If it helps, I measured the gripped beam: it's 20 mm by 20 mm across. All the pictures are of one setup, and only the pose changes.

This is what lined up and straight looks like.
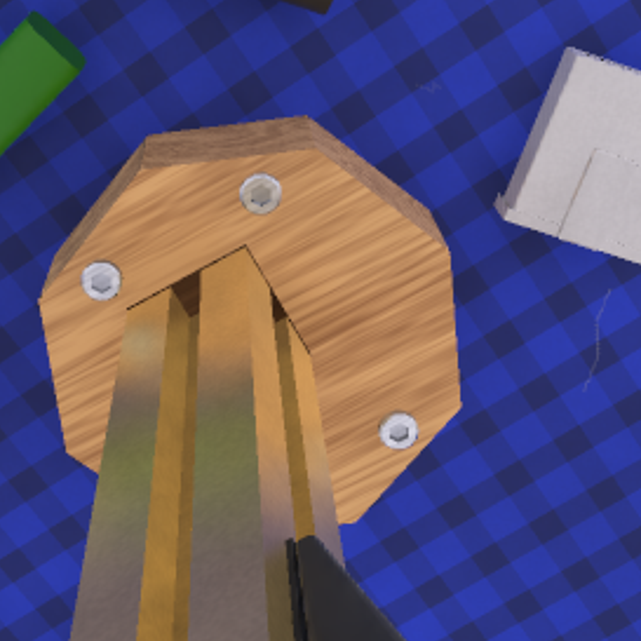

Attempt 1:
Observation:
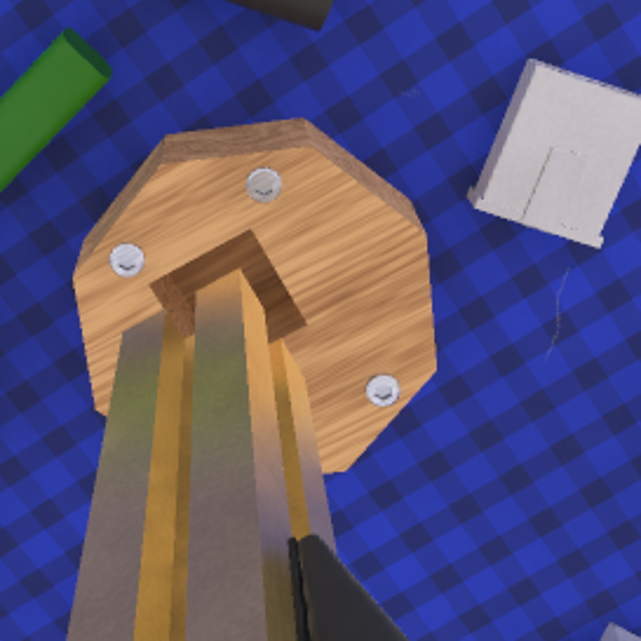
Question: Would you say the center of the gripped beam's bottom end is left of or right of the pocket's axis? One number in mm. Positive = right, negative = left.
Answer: -2.3
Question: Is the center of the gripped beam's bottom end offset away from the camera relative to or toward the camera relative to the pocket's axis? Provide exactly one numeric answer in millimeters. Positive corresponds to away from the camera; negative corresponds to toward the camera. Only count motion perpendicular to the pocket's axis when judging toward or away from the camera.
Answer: -4.2
